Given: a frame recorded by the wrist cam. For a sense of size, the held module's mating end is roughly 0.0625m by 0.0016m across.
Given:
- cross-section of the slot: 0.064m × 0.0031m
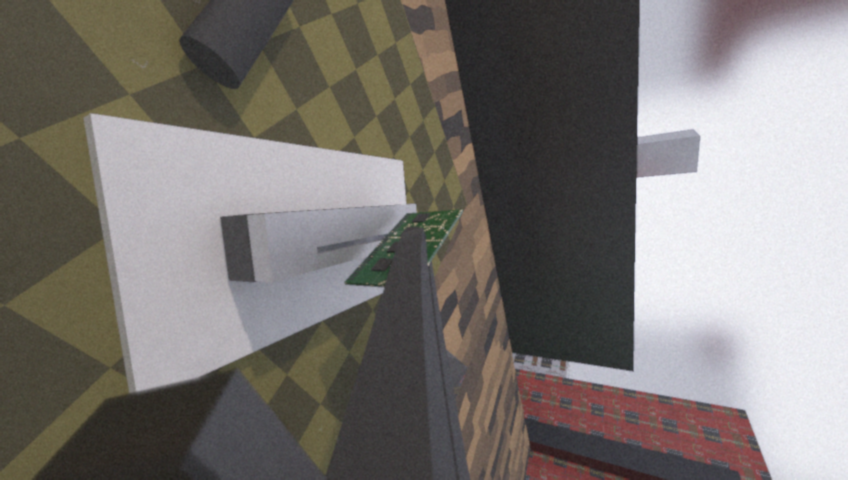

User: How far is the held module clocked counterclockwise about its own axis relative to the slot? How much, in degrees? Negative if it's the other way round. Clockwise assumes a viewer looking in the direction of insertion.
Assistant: 25
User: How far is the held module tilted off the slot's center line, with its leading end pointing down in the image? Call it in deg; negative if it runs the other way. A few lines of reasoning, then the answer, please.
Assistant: Leading end at (379, 244)
30 mm back along its center line: (432, 243)
If it were straight, that would be at (432, 243)
The difference has a component of 0.0 px down in the image
At about 2.17 px/mm, that's 0.0 / 2.17 = 0.0 mm
Its tail end leans asin(0.0 / 30) = 0° that way
=> 0
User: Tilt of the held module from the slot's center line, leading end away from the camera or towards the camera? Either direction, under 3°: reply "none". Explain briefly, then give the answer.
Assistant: Leading end at (379, 244)
30 mm back along its center line: (432, 243)
If it were straight, that would be at (432, 243)
The difference has a component of 0.0 px towards the camera
At about 1.0 px/mm, that's 0.0 / 1.0 = 0.0 mm
Its tail end leans asin(0.0 / 30) = 0° that way
=> none
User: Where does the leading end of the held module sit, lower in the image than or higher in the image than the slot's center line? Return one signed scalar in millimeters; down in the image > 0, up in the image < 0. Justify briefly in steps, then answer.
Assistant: Leading end at (379, 244), slot at (366, 240)
Gap along the axis ≈ 2.8 mm
Pushed straight in, it lands at (375, 244)
Its miss has a component of 3.6 px down in the image
Scale that way ≈ 1.99 px/mm
Offset = 3.6 / 1.99 = 1.8 mm
=> 1.8
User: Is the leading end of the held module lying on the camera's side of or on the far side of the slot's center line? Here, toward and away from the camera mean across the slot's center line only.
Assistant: Far side
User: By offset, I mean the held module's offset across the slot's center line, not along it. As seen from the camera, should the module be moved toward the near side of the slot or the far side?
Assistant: near
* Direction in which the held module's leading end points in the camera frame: [-0.87, 0.02, 0.50]
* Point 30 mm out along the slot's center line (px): (419, 239)
